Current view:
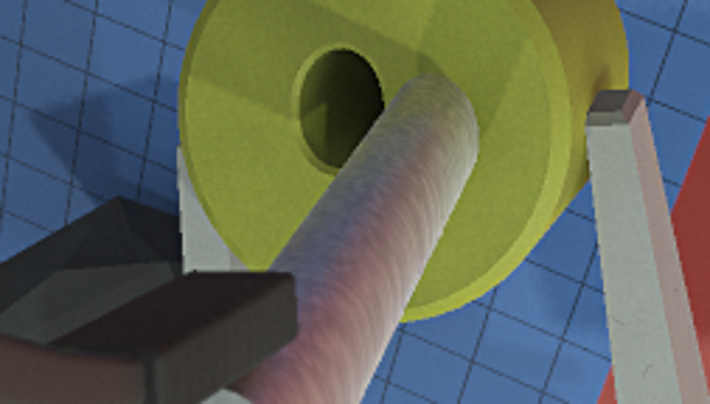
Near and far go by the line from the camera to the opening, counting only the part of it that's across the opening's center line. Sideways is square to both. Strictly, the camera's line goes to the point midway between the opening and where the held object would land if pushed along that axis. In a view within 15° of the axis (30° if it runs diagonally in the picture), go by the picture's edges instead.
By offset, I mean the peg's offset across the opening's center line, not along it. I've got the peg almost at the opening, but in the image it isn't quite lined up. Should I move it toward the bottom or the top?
top

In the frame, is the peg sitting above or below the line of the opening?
Below

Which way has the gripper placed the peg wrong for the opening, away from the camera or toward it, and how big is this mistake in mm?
Toward the camera, 13 mm.

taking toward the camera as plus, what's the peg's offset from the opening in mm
+13 mm

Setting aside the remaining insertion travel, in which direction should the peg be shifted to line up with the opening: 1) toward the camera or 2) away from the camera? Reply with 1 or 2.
2

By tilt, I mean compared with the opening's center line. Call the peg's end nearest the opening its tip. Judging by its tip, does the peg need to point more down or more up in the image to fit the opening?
down

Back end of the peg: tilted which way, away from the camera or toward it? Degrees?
Toward the camera, 2°

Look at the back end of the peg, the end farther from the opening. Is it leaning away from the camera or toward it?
Toward it

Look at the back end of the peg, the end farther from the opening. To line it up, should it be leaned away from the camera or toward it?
Away

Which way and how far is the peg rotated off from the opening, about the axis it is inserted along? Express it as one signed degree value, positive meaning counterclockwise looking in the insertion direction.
+7°

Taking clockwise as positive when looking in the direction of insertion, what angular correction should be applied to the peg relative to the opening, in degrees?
7°

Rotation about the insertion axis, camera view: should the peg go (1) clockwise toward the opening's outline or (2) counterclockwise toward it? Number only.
1
